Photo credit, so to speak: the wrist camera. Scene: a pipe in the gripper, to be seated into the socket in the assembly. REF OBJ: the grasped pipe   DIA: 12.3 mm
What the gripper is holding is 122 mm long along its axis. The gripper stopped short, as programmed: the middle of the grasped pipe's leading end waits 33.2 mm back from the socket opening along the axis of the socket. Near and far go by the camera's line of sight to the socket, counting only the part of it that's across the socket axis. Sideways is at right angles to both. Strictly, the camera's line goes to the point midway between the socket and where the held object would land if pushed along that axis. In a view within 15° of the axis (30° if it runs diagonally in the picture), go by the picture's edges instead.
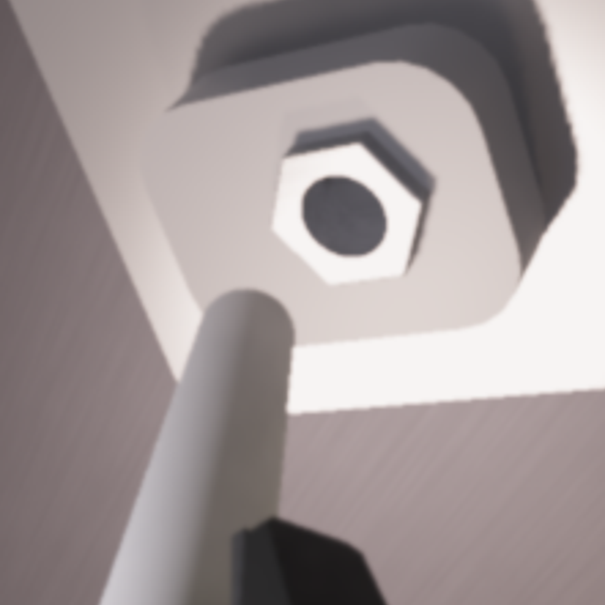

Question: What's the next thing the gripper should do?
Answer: Swing the pipe's rear end 7° left and 27° away from the camera, pivoting on its tip. Shift the pipe 1 mm right. Then guide it straight in.

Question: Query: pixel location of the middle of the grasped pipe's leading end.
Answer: (246, 335)

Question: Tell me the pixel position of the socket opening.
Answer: (343, 217)

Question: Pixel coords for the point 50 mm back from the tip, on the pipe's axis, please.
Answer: (214, 482)

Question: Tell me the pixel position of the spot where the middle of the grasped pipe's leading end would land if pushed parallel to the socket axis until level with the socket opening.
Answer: (340, 213)

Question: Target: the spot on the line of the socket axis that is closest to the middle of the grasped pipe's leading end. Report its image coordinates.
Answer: (250, 339)
